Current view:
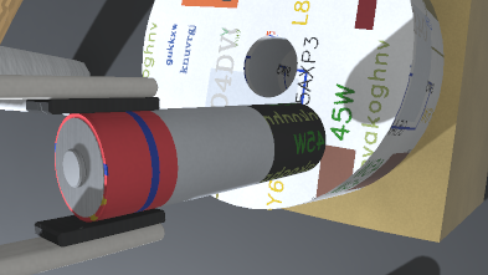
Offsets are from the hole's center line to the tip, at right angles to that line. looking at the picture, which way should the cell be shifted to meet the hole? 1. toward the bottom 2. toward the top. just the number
2

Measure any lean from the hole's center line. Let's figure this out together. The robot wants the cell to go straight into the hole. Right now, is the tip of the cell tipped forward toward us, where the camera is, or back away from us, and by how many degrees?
Forward toward us, 6 degrees.

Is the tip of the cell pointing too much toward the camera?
Yes

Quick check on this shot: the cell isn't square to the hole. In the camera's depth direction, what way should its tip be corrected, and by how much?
Away from the camera, 6°

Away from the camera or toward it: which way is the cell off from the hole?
toward

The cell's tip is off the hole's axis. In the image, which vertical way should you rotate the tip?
Down

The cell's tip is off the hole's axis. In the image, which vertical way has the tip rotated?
Up
